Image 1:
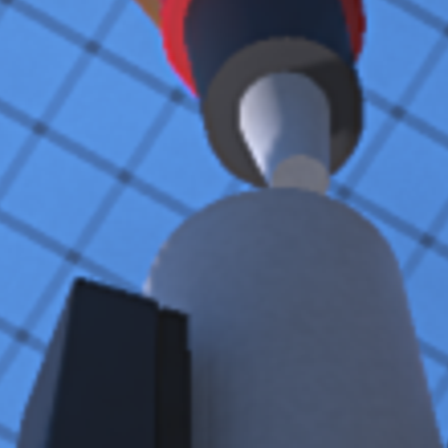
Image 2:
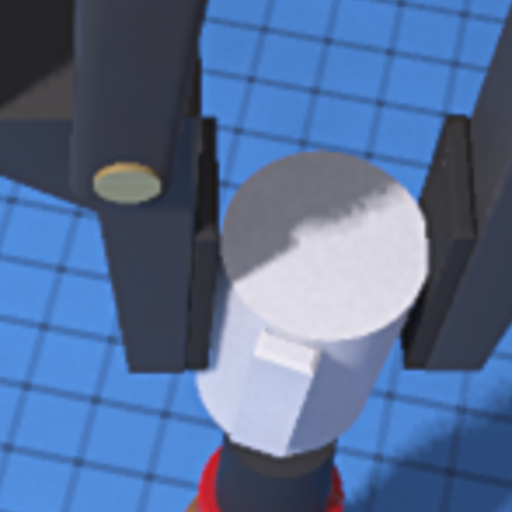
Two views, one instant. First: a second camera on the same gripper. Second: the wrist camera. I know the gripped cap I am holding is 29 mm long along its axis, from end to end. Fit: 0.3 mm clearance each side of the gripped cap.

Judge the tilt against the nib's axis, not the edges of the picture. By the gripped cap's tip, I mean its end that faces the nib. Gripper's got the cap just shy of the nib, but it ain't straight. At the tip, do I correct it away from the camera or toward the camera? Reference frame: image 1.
Away
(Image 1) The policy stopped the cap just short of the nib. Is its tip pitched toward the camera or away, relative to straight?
Its tip is pitched toward the camera.
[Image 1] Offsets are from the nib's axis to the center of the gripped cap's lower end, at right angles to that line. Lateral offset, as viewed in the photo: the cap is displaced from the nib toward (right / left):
Left
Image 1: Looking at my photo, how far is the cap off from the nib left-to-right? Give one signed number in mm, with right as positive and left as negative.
-3.4 mm
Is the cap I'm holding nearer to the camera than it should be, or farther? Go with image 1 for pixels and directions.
It's farther than it should be.
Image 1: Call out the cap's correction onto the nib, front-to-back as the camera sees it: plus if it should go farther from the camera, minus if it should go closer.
-2.8 mm
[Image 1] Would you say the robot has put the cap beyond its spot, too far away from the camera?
Yes
